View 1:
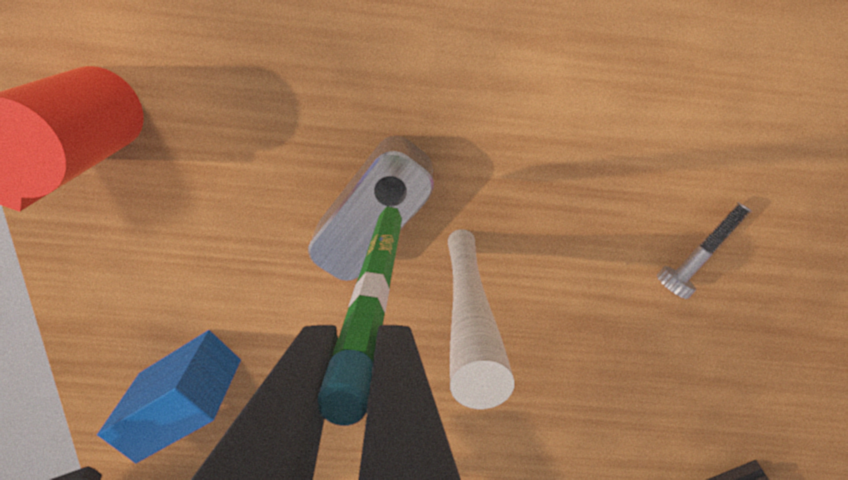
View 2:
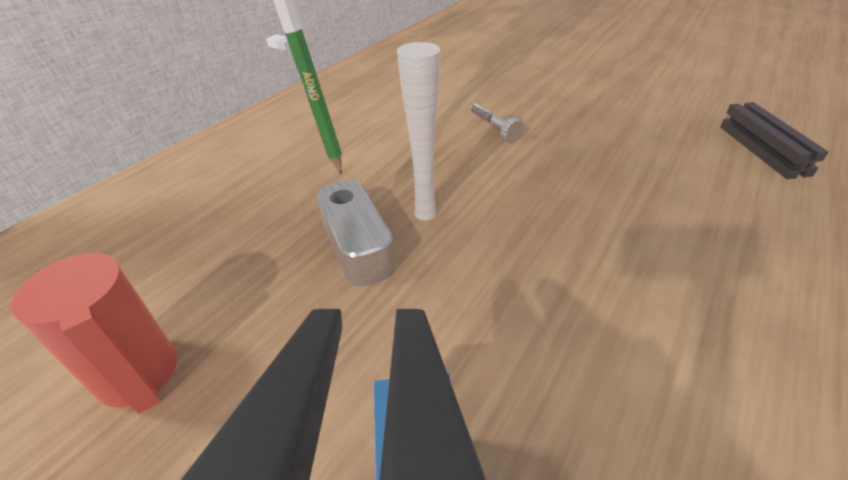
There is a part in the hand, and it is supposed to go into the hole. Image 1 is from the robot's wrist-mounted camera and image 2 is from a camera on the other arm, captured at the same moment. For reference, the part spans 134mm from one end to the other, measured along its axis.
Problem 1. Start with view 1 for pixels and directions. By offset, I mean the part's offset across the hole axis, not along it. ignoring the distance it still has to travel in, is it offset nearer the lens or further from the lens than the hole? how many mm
further from the lens, 0.9 mm

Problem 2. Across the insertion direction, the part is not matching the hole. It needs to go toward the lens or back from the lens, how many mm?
Toward the lens, 0.9 mm.

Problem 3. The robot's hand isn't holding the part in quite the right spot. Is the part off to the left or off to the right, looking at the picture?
It's off to the right.

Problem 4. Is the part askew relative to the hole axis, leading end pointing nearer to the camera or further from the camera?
Further

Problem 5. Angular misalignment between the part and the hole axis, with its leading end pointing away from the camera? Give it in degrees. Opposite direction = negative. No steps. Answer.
8
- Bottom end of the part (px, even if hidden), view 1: (392,208)
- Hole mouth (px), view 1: (390,191)
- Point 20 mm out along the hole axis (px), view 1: (388,209)
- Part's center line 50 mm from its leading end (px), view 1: (382,248)
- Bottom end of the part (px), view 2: (341,174)
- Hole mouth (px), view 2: (341,196)
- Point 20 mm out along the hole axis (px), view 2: (336,169)
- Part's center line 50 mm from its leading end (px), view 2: (313,91)
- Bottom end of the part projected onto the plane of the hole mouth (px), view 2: (345,195)
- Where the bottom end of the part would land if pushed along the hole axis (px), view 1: (394,193)
